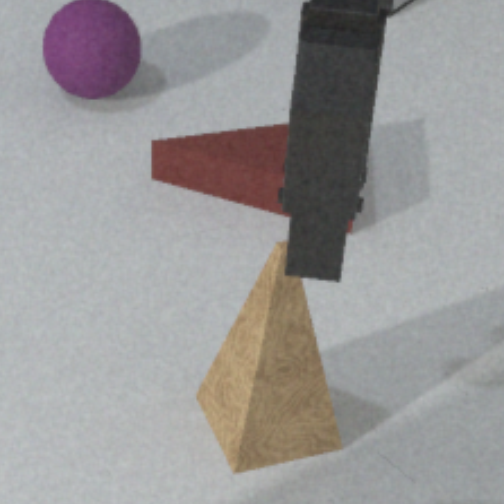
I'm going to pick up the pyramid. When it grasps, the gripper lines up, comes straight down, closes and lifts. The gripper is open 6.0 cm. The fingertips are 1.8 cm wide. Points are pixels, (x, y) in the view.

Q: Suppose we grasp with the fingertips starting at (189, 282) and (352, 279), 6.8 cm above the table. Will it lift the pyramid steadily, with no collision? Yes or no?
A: Yes
